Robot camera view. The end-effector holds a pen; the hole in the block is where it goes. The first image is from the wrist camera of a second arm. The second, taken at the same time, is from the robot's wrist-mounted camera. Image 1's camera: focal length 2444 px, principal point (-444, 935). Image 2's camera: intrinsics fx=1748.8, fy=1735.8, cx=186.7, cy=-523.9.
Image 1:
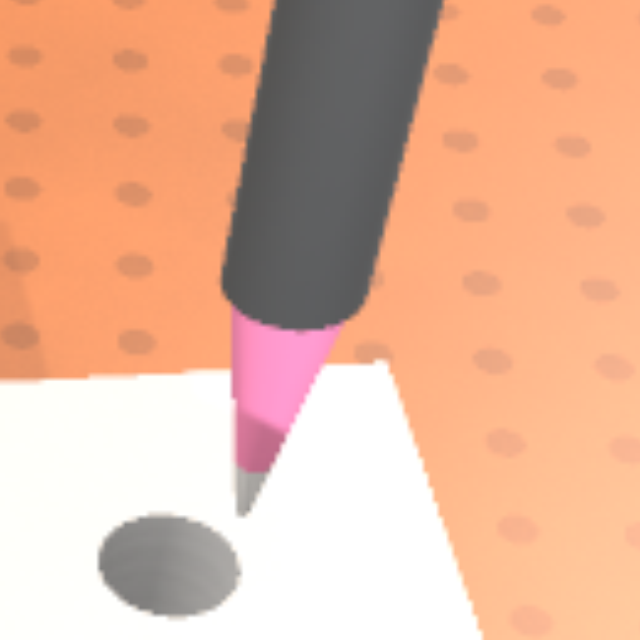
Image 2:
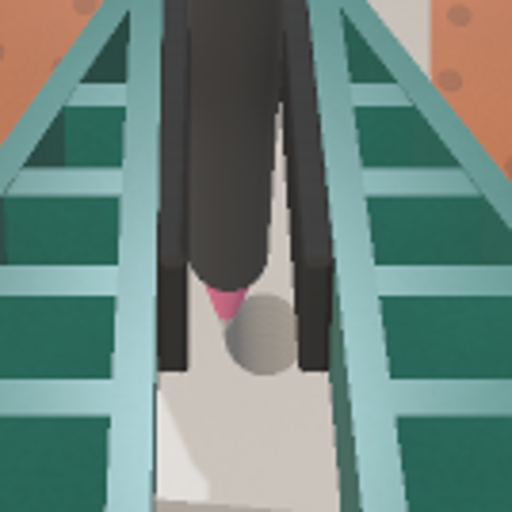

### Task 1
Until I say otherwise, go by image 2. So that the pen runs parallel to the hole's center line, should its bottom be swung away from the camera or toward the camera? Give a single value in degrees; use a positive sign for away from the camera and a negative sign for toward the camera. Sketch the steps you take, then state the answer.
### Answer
Bottom at (225, 325)
50 mm back along its center line: (233, 89)
If it were straight, that would be at (218, 81)
The difference has a component of 7.7 px toward the camera
At about 10.13 px/mm, that's 7.7 / 10.13 = 0.8 mm
Its upper end leans asin(0.8 / 50) = 1° that way, so its bottom points away from the camera
Answer: -1
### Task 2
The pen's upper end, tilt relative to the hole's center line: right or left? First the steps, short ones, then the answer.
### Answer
Bottom at (225, 325)
50 mm back along its center line: (233, 89)
If it were straight, that would be at (218, 81)
The difference has a component of 15.3 px right
At about 11.14 px/mm, that's 15.3 / 11.14 = 1.4 mm
Its upper end leans asin(1.4 / 50) = 2° that way, so its bottom points left
Answer: right
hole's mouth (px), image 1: (168, 565)
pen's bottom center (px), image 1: (242, 511)
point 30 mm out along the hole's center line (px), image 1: (264, 171)
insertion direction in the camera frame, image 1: [0.03, 0.58, 0.82]
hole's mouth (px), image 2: (264, 334)
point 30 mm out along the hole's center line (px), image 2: (264, 201)
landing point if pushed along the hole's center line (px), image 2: (226, 339)
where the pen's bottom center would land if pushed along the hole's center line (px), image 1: (231, 550)
